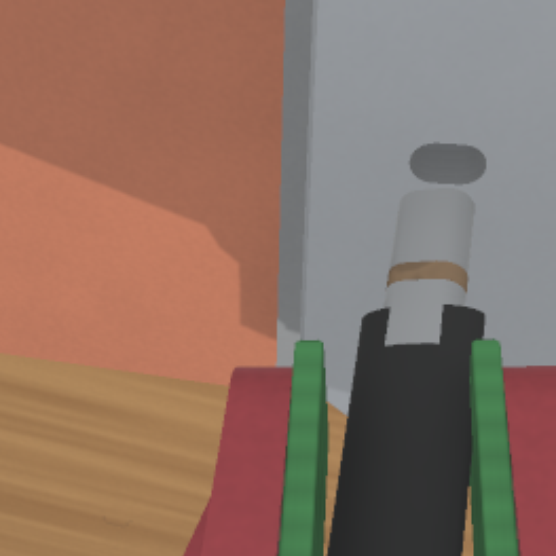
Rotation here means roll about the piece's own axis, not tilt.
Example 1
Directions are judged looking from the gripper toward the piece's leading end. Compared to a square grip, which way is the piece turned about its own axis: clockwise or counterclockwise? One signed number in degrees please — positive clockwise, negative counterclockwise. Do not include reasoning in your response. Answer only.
-16
